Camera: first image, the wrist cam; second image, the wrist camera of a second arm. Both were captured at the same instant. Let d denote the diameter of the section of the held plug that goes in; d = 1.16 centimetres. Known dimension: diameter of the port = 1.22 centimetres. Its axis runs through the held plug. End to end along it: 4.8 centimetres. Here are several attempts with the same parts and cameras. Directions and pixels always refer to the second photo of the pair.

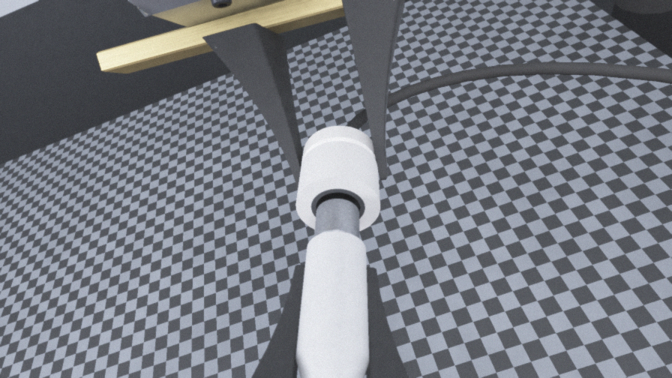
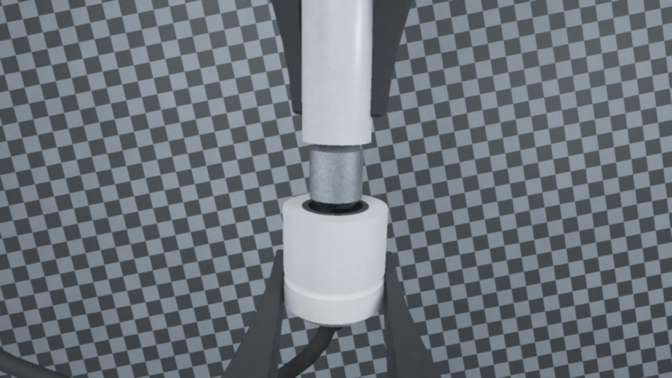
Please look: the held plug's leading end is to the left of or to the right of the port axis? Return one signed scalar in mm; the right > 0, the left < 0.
0.0

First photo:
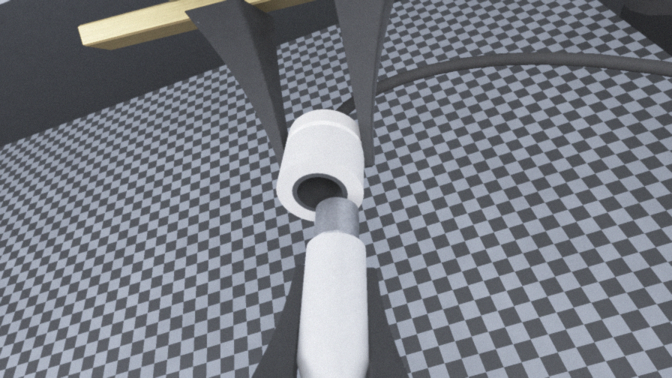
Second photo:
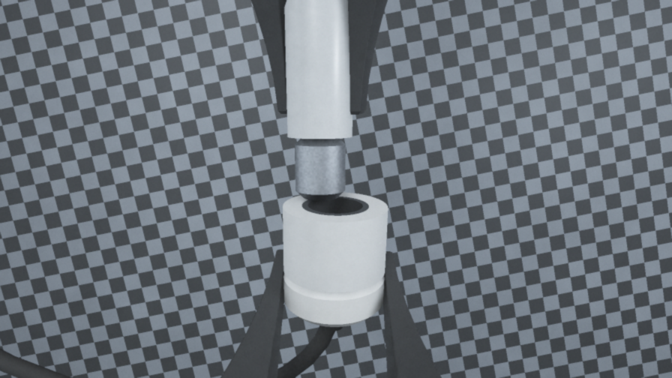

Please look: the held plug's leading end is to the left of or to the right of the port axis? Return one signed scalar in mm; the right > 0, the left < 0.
-3.4

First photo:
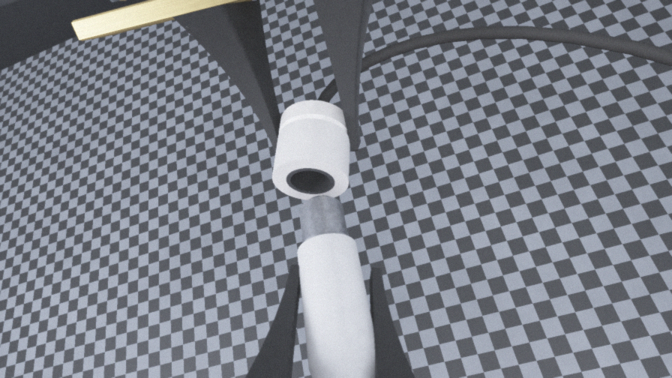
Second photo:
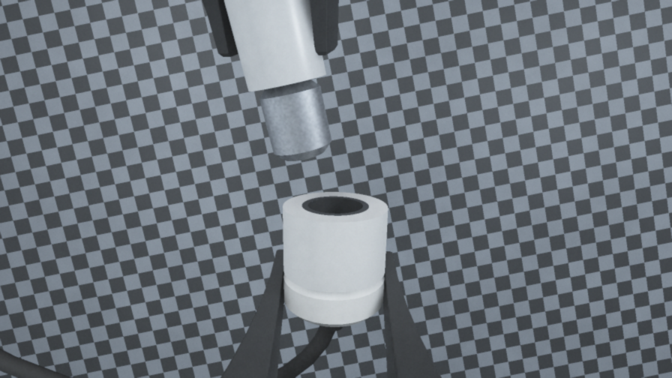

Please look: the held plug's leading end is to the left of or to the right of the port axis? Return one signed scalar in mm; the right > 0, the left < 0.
-6.5
